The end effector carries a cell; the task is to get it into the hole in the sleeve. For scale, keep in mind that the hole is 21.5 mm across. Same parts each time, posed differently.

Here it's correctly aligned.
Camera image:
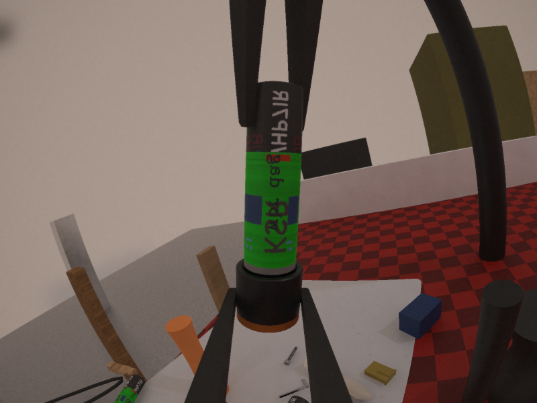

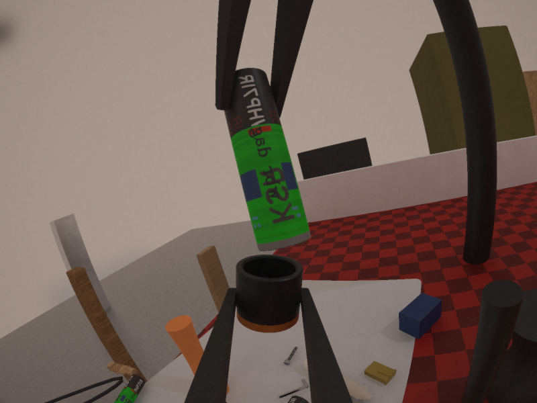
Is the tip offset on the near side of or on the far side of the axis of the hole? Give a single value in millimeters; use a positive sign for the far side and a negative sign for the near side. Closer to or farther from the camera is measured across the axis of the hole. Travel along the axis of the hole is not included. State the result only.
-2.5
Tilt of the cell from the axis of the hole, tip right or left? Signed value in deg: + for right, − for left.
17
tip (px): (284, 243)
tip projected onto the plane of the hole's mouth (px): (283, 268)
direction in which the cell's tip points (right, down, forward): [0.25, 0.97, -0.04]
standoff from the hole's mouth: 10.6 mm

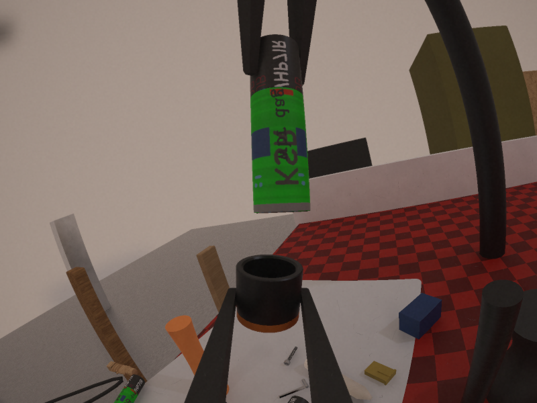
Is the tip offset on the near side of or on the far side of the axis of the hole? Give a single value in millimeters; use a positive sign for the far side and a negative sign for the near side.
-4.5
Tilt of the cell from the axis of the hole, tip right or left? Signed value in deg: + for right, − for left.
5
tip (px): (282, 212)
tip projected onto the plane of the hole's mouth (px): (279, 270)
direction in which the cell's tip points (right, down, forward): [0.04, 1.00, -0.04]
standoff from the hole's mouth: 23.4 mm

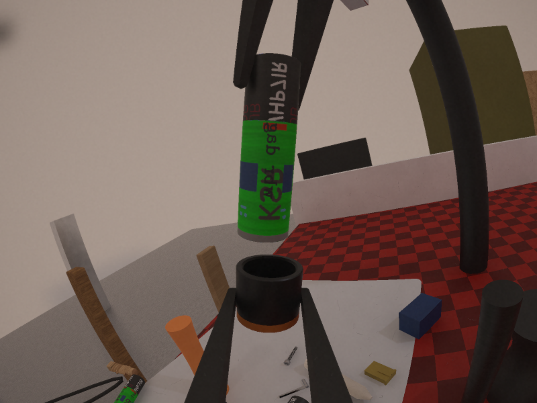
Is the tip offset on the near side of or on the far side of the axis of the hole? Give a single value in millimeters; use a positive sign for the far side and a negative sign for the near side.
4.9
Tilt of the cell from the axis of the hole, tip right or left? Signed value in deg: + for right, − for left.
-2
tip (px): (262, 233)
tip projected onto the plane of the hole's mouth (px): (261, 261)
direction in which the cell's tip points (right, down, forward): [-0.07, 0.97, 0.22]
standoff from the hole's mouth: 12.2 mm

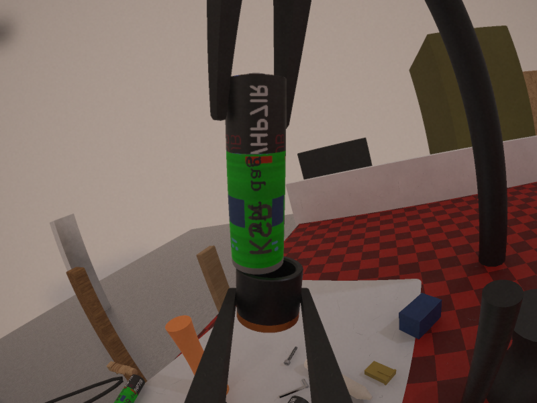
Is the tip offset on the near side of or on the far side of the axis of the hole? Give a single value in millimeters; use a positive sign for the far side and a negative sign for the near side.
0.8
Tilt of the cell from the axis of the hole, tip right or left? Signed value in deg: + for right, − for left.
2
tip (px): (257, 260)
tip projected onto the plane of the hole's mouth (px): (257, 264)
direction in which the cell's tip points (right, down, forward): [0.00, 0.95, 0.32]
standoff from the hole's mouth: 1.8 mm

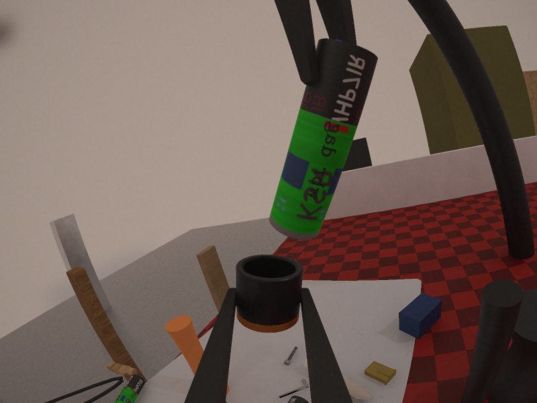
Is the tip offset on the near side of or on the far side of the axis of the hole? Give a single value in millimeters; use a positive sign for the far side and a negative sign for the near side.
3.5
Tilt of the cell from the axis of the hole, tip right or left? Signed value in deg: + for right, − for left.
-13
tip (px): (294, 225)
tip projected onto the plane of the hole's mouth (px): (291, 263)
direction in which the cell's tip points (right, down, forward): [-0.24, 0.87, 0.43]
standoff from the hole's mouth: 16.8 mm

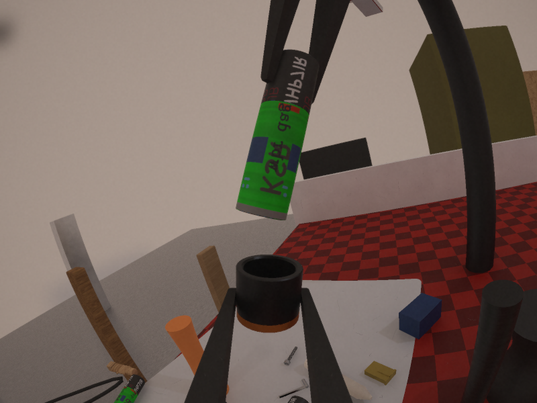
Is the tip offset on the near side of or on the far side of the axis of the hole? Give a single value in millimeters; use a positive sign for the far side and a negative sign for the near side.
4.5
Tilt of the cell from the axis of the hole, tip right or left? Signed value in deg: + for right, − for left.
-11
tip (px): (260, 214)
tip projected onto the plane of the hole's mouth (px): (259, 261)
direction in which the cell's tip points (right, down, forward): [-0.22, 0.97, 0.00]
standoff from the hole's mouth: 20.2 mm

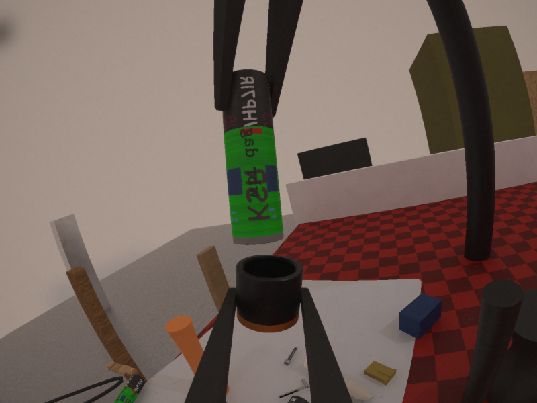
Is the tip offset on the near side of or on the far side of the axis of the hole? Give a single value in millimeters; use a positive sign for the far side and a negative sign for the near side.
3.8
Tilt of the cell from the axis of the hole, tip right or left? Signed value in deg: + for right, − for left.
7
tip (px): (258, 240)
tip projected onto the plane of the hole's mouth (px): (257, 261)
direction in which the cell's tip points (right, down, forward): [0.09, 1.00, 0.01]
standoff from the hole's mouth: 9.5 mm
